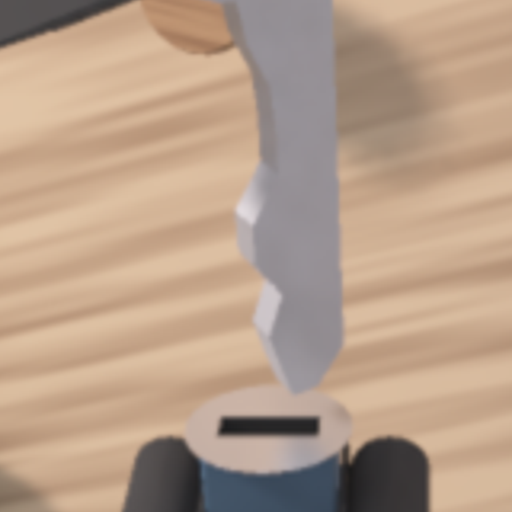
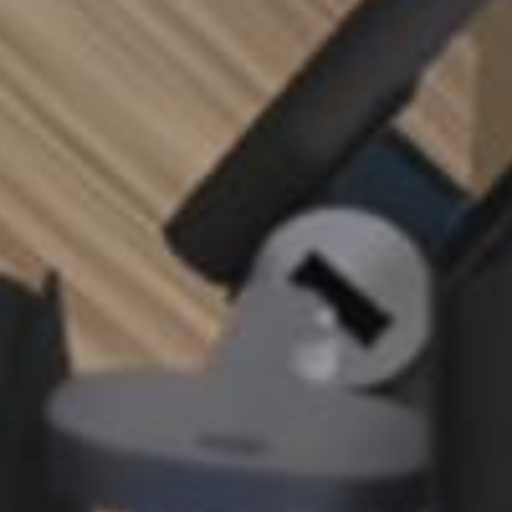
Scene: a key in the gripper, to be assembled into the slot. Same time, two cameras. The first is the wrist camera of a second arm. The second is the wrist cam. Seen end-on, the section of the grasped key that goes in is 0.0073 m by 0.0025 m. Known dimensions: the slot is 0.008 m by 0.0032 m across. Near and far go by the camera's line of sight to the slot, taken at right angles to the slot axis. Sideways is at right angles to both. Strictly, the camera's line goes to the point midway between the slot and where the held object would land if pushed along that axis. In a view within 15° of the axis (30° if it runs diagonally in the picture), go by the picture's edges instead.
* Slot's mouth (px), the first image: (269, 427)
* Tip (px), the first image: (297, 383)
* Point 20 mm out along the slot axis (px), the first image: (252, 185)
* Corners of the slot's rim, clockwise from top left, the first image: (220, 417), (321, 417), (318, 437), (216, 437)
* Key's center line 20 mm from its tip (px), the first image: (283, 150)
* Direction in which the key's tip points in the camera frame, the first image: [-0.01, 0.73, 0.68]
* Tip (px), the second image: (295, 306)
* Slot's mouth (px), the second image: (340, 299)
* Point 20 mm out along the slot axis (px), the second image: (299, 386)
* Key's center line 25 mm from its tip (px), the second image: (266, 382)
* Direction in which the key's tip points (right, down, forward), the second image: [0.02, -0.25, 0.97]
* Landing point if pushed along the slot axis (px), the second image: (301, 294)
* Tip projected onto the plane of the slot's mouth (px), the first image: (299, 416)

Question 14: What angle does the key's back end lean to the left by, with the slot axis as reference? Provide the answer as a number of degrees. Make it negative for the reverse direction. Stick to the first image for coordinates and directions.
0

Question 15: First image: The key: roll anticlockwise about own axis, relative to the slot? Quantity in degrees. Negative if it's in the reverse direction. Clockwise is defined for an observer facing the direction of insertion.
34

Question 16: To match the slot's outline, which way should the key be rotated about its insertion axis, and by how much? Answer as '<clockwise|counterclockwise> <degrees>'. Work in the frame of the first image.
clockwise 34

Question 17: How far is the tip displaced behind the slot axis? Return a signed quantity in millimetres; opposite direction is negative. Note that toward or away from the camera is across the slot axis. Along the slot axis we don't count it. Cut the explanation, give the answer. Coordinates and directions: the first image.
1.4

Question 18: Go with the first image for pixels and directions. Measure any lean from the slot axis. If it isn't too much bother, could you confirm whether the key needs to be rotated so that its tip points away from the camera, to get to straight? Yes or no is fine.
No

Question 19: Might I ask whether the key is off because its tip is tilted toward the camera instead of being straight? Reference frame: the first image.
No

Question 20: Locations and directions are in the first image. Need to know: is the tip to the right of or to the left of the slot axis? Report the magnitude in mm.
2.5 mm right

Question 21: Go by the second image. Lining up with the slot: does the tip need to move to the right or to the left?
Right
